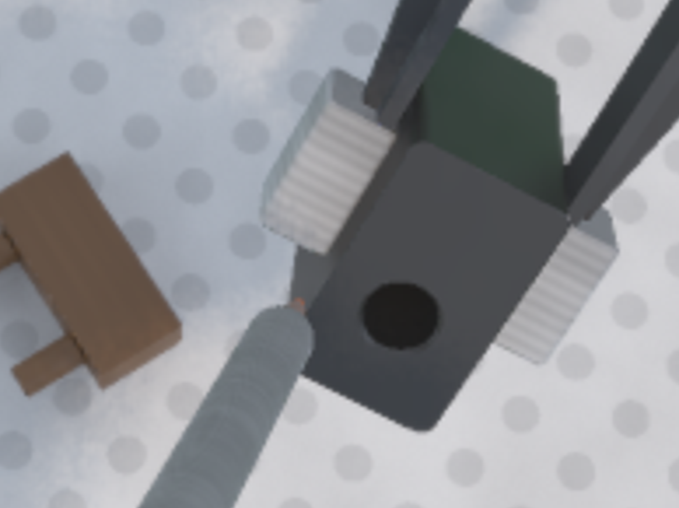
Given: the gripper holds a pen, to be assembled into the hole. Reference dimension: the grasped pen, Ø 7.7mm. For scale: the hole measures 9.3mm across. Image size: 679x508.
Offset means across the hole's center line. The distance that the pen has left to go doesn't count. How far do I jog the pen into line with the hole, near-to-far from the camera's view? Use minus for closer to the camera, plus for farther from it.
+3.2 mm

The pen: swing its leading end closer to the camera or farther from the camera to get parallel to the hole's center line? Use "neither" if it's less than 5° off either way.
Closer

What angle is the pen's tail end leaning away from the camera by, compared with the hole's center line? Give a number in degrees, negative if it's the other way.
-12

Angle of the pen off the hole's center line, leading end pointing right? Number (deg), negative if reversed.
+6

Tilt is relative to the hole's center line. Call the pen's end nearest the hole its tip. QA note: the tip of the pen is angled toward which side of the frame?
Right
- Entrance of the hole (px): (400, 319)
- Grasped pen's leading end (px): (300, 301)
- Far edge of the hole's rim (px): (396, 351)
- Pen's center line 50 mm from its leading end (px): (221, 444)
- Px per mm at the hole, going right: 8.3
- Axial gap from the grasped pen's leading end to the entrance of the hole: 3.6 mm
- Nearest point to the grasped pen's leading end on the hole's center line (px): (399, 333)
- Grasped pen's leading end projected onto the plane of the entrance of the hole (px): (302, 287)
